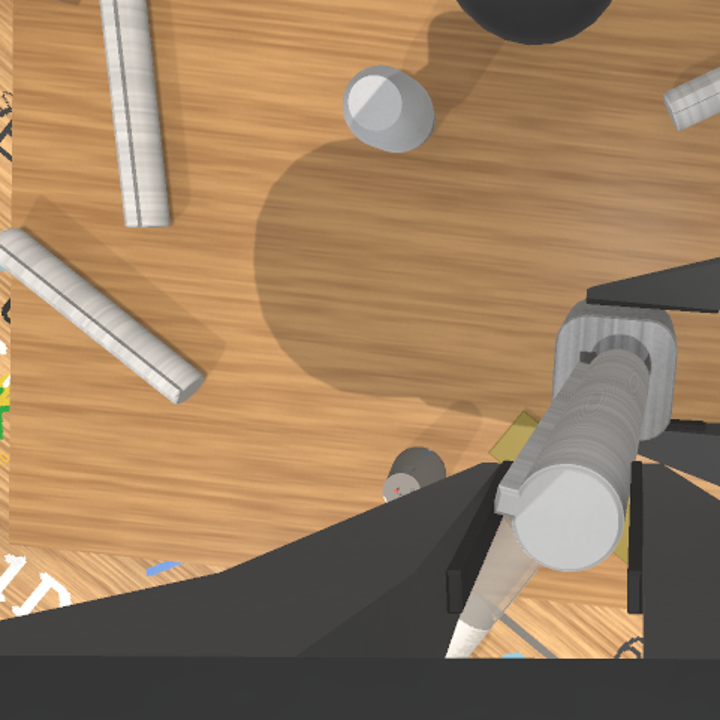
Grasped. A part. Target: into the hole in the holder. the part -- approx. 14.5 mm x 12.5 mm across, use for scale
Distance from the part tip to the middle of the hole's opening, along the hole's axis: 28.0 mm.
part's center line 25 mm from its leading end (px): (606, 411)
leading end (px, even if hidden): (617, 379)
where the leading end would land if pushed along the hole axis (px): (621, 351)
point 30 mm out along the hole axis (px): (615, 398)
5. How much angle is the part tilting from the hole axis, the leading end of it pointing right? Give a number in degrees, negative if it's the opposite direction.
+3
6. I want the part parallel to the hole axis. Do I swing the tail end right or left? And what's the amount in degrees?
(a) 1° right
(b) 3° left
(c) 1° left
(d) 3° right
d
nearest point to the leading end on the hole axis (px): (616, 396)
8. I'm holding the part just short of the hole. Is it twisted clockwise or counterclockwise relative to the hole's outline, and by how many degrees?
Clockwise, 10 degrees.
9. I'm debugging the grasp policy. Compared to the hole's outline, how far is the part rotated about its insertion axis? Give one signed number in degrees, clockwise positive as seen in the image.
10°
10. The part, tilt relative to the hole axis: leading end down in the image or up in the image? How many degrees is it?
1° down
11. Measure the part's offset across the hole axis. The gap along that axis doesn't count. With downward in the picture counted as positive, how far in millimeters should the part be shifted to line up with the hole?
+3 mm
